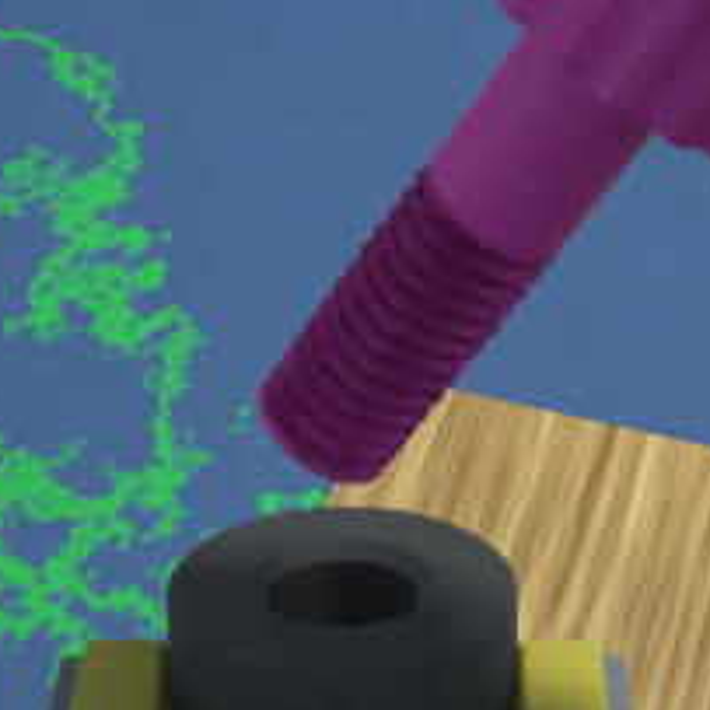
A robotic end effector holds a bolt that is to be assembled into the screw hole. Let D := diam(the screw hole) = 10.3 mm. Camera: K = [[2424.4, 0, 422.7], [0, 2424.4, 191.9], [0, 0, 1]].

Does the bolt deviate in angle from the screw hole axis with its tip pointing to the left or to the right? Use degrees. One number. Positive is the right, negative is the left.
-32.2
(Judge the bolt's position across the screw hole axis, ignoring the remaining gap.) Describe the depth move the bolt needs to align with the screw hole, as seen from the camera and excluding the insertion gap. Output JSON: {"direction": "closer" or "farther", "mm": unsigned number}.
{"direction": "farther", "mm": 2.6}
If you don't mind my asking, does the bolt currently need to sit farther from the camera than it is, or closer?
farther
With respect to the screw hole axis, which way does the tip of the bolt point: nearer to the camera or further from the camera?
Further
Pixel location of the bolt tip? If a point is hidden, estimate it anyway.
(319, 431)
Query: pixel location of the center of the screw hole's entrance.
(342, 580)
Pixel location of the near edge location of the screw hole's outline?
(343, 618)
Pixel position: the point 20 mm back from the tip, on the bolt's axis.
(491, 209)
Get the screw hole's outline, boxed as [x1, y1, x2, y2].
[265, 546, 418, 617]
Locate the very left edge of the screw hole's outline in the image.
(265, 582)
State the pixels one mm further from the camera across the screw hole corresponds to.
7.0
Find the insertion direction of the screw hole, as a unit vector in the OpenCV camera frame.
[0.00, 0.95, 0.32]
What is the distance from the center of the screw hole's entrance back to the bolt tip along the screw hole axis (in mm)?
12.1
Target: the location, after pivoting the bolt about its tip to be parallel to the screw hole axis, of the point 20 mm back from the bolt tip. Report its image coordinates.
(314, 134)
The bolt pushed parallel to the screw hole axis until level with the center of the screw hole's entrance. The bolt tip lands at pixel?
(321, 599)
